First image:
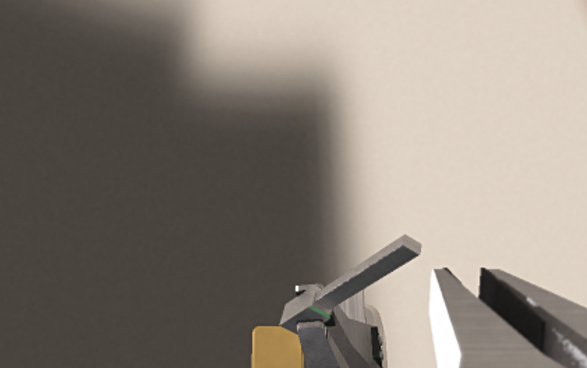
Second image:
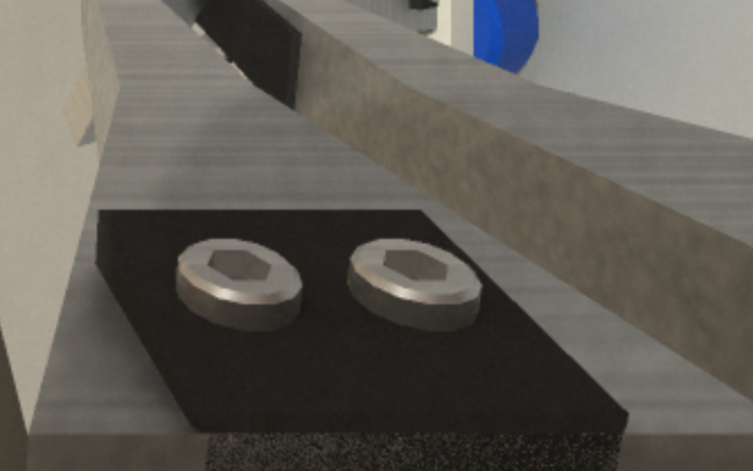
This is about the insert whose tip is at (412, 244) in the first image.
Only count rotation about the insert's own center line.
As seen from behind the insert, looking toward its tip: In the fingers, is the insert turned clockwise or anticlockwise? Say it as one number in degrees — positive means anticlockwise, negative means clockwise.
15.3
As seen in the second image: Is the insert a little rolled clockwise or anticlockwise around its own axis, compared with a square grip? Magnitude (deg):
15.3° anticlockwise
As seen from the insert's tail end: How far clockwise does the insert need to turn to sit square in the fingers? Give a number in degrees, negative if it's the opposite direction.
15.3
